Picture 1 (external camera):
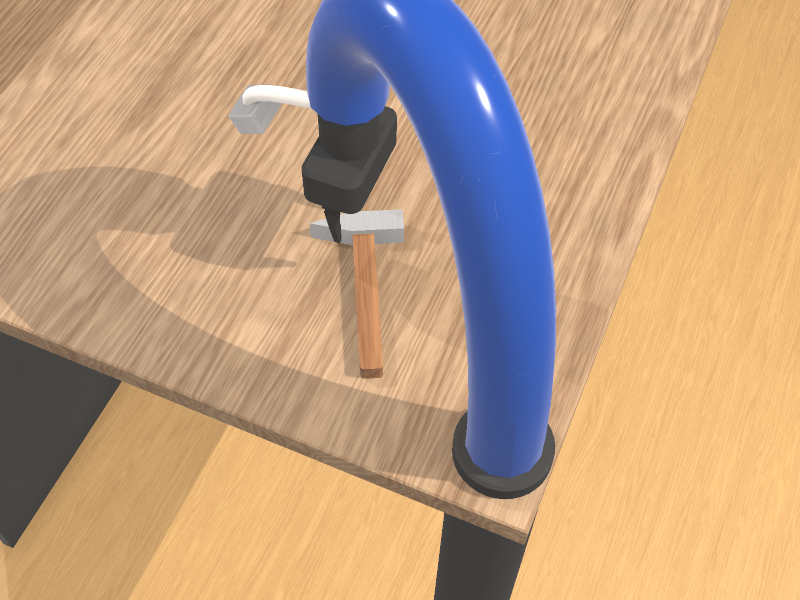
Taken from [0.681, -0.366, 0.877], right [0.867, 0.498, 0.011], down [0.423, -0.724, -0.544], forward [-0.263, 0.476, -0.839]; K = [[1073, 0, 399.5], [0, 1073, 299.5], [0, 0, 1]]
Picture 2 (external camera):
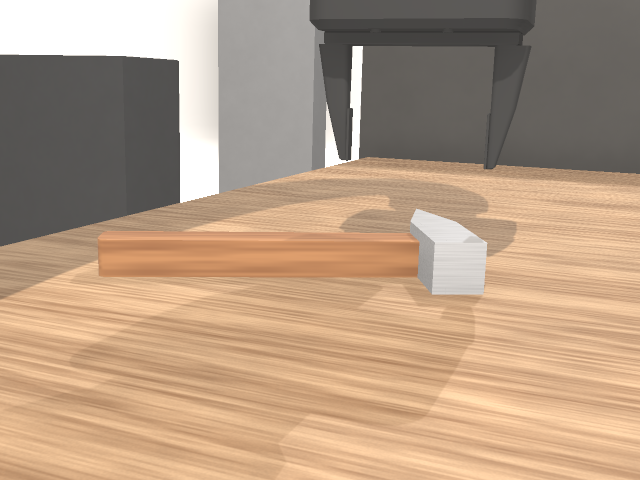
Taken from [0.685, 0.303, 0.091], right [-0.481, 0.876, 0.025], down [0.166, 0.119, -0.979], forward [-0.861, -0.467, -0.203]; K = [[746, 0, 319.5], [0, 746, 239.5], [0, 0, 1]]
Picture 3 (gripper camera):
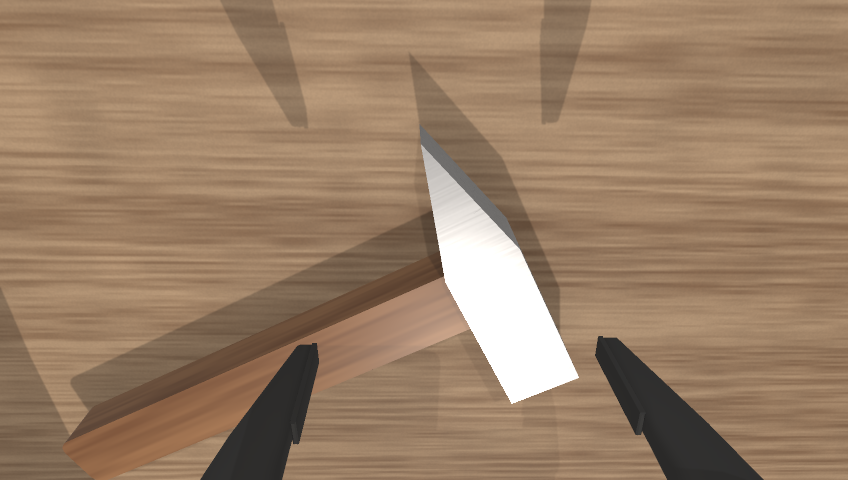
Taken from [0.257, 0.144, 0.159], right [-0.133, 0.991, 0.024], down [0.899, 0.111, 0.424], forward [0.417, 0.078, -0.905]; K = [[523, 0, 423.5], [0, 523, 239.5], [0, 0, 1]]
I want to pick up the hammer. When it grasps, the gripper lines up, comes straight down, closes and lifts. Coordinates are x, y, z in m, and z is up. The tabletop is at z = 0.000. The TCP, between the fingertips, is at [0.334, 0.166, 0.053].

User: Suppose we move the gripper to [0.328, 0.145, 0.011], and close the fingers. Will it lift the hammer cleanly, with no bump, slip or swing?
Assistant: No

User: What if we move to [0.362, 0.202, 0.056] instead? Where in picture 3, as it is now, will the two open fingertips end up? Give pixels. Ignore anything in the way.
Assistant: [448, 452] and [701, 445]

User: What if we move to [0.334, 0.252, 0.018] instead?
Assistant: [604, 309] and [816, 304]

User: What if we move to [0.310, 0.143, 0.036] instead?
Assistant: [245, 223] and [514, 218]

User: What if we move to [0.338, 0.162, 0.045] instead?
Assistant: [307, 346] and [567, 340]

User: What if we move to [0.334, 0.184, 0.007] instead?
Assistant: [397, 271] and [605, 266]

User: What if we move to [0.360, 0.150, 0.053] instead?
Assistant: [254, 425] and [513, 418]

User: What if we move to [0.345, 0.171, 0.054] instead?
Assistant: [338, 392] and [605, 385]

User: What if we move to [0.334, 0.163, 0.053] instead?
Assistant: [306, 350] and [585, 343]
